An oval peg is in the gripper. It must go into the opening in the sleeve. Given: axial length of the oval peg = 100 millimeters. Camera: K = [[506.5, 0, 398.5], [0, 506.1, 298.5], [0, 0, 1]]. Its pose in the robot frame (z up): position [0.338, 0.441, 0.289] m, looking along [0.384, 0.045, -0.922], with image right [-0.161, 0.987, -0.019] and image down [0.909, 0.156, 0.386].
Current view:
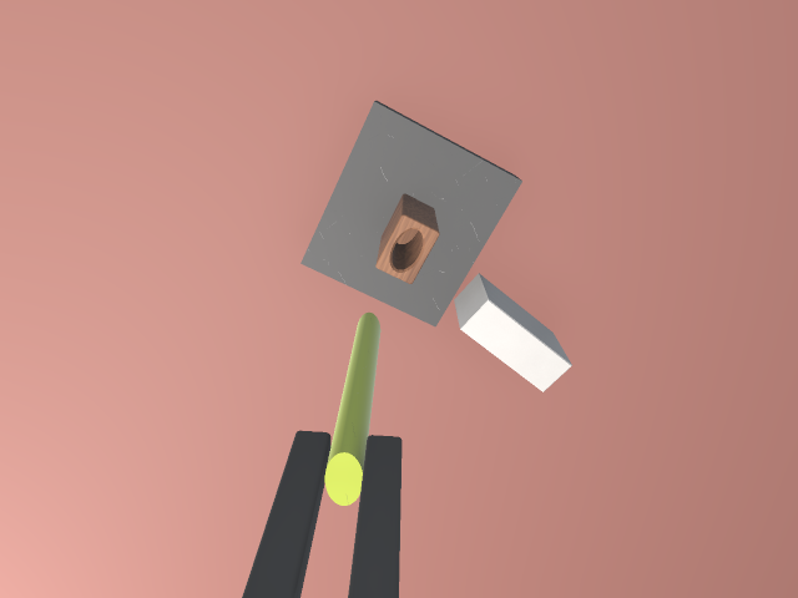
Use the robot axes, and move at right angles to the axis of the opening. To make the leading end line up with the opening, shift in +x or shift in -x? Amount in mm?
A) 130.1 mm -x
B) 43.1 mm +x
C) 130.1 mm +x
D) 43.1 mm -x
D
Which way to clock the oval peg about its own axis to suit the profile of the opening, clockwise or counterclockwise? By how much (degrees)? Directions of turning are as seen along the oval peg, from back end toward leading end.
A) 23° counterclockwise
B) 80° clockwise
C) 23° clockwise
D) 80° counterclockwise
C
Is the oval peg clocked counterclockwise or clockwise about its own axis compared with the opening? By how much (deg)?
23° counterclockwise
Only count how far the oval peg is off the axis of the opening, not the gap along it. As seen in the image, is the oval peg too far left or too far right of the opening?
Too far left
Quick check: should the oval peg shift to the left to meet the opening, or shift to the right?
It should shift to the right.
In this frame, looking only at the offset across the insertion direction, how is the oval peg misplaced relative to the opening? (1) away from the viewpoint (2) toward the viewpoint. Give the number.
1
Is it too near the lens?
No
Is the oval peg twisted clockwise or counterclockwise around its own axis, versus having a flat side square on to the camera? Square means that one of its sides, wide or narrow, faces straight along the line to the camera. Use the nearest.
Counterclockwise
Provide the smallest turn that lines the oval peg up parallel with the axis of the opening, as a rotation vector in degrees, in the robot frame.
[0, 0, 0]
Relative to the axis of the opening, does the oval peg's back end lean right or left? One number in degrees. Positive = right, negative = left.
0
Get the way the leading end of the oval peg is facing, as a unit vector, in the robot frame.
[0.00, 0.00, -1.00]
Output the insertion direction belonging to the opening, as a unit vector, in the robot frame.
[0.00, 0.00, -1.00]
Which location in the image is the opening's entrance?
[407, 250]
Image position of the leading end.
[368, 331]
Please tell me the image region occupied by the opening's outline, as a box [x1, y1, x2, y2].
[391, 229, 423, 270]
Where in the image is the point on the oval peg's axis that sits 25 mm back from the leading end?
[364, 357]
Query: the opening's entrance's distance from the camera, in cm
23.1 cm
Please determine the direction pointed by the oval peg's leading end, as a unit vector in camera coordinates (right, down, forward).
[0.02, -0.39, 0.92]
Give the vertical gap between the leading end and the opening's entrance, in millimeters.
1.1
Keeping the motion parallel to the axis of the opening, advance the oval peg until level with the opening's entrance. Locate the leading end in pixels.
[368, 330]
